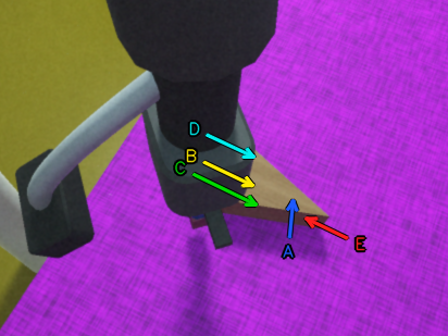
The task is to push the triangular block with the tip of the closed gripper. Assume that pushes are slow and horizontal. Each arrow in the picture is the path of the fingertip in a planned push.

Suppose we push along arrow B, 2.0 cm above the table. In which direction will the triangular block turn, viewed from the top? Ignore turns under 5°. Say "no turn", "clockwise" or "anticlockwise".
no turn
